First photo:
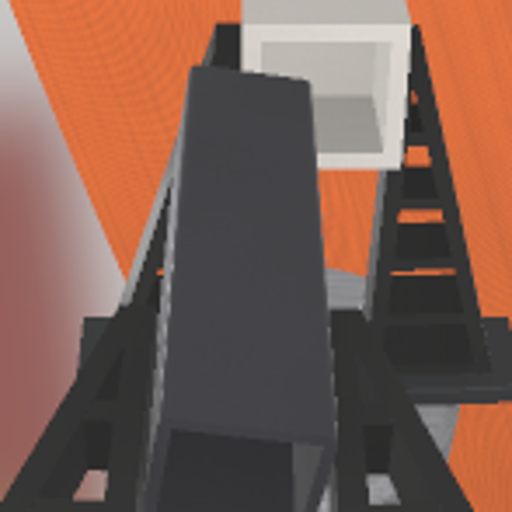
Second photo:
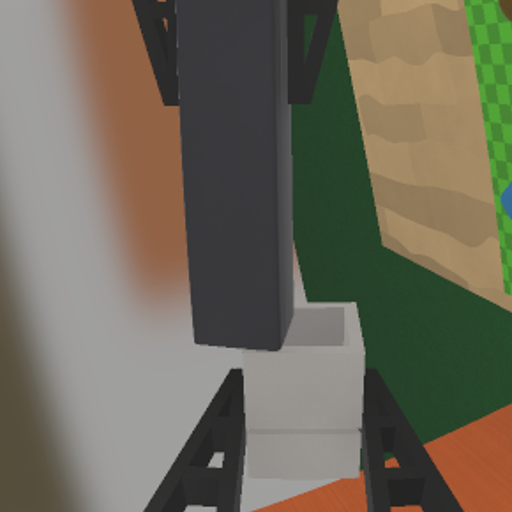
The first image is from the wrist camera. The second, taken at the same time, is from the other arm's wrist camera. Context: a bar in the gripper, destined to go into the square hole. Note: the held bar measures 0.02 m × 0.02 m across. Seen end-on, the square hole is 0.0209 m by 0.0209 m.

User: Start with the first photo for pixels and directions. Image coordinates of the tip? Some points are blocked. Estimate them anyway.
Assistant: [241, 123]
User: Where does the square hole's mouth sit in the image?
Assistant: [324, 98]
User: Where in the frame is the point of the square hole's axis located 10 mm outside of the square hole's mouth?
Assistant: [328, 129]
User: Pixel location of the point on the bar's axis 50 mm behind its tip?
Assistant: [238, 322]
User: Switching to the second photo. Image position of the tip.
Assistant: [245, 327]
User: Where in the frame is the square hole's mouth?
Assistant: [303, 325]
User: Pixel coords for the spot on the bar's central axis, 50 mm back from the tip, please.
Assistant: [237, 115]
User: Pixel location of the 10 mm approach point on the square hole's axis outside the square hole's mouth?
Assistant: [303, 288]
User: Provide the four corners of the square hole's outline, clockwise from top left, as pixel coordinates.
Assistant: [262, 307], [344, 307], [350, 346], [257, 346]
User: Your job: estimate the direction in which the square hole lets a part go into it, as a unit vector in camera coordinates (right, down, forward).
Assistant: [0.00, 0.98, 0.17]
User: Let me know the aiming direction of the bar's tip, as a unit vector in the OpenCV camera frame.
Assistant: [0.01, 0.98, 0.20]
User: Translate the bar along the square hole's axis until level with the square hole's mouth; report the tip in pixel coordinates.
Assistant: [246, 332]
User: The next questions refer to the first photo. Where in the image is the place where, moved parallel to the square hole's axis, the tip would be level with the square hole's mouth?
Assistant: [241, 119]
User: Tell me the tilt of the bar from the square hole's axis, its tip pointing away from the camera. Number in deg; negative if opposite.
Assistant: -1
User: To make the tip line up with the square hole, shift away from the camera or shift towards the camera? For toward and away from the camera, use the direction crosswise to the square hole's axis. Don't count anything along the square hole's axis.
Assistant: Towards
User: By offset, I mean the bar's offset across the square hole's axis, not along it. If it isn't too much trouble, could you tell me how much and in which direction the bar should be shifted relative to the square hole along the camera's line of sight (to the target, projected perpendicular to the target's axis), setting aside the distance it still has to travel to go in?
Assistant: 3.0 mm toward the camera
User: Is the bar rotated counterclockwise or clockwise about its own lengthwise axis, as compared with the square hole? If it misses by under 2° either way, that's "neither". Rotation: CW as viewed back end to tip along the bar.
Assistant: Clockwise
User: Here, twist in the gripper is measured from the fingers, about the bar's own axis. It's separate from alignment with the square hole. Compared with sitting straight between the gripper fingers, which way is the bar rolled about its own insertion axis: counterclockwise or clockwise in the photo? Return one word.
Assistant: clockwise
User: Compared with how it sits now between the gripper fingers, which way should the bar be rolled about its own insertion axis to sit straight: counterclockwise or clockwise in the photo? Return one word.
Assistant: counterclockwise
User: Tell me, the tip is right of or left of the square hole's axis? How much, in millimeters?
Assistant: Left, 13.8 mm
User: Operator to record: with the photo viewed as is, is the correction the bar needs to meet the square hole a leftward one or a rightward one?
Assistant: Rightward
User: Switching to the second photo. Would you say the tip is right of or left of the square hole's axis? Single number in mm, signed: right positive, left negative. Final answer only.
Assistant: -13.7
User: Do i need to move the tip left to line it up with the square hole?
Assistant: No
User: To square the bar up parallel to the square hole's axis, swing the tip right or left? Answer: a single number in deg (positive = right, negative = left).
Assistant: -1
